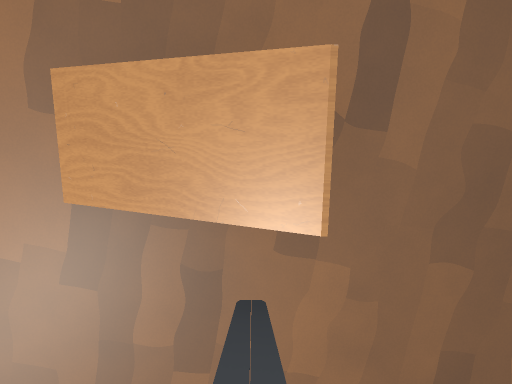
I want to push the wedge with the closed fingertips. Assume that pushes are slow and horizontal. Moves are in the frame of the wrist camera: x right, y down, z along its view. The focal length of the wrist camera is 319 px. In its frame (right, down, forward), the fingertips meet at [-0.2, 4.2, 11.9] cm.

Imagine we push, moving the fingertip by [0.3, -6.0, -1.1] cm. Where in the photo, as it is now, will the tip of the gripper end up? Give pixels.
[260, 135]

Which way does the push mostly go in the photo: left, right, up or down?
up

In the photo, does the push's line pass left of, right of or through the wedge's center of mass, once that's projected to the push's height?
Right of it

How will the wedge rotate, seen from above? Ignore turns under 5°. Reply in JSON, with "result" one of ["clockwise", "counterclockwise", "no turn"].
{"result": "counterclockwise"}

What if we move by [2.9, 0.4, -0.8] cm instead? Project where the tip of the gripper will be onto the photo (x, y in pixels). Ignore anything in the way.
[335, 323]
